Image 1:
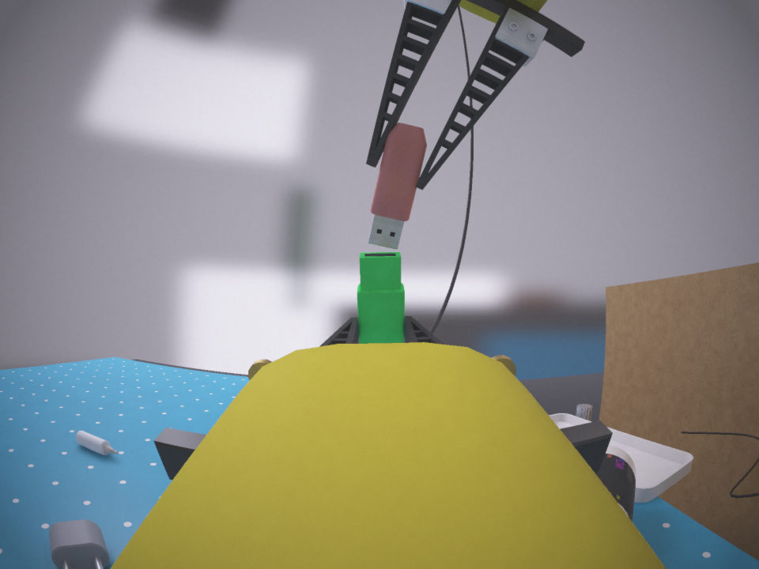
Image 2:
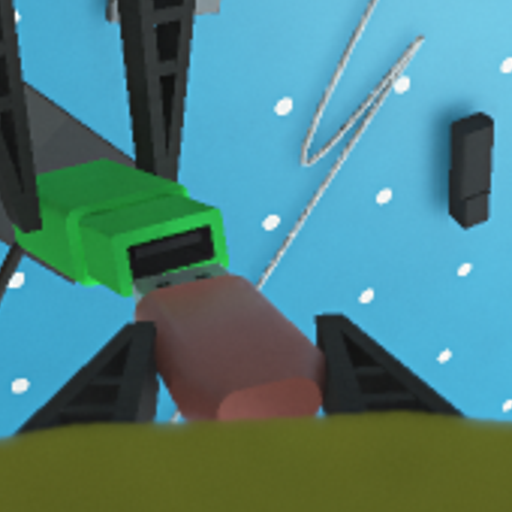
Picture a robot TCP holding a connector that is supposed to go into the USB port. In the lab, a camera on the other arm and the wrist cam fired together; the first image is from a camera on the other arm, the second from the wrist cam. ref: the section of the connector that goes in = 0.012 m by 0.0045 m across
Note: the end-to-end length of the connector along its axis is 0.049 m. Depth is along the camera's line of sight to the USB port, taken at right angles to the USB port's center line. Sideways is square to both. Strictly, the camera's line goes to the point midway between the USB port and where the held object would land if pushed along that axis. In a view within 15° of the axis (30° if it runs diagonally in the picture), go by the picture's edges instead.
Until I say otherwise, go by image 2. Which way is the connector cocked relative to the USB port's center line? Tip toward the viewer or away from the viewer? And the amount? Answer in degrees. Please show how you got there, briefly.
Tip at (178, 287)
30 mm back along its center line: (227, 352)
If it were straight, that would be at (288, 343)
The difference has a component of 47.2 px toward the viewer
At about 7.82 px/mm, that's 47.2 / 7.82 = 6.0 mm
Its tail end leans asin(6.0 / 30) = 12° that way, so its tip points away from the viewer
Final answer: 12° away
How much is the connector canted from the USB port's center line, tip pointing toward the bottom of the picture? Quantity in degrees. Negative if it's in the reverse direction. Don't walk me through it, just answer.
-7
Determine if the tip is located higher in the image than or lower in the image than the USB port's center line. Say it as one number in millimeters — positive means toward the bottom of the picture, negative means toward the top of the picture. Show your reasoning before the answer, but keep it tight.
Tip at (178, 287), USB port at (171, 252)
Gap along the axis ≈ 3.0 mm
Pushed straight in, it lands at (169, 282)
Its miss has a component of 28.1 px toward the bottom of the picture
Scale that way ≈ 7.55 px/mm
Offset = 28.1 / 7.55 = 3.7 mm
Final answer: 3.7
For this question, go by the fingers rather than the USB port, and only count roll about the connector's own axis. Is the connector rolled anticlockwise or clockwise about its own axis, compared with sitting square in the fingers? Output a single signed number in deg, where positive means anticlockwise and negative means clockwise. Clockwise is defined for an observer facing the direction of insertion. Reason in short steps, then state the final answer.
Across its tip, its midline runs from (133, 296) to (222, 277)
Square in the fingers, that would run from (132, 291) to (222, 283)
So it's rolled about 7° anticlockwise
Final answer: 7
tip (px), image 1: (382, 245)
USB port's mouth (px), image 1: (380, 254)
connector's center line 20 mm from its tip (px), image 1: (393, 196)
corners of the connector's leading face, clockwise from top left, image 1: (368, 240), (396, 246), (397, 249), (367, 243)
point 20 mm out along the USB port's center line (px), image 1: (379, 204)
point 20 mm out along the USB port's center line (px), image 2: (239, 283)
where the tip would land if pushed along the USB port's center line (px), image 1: (382, 252)
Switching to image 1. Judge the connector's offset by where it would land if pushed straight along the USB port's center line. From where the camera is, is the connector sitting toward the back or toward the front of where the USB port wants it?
back
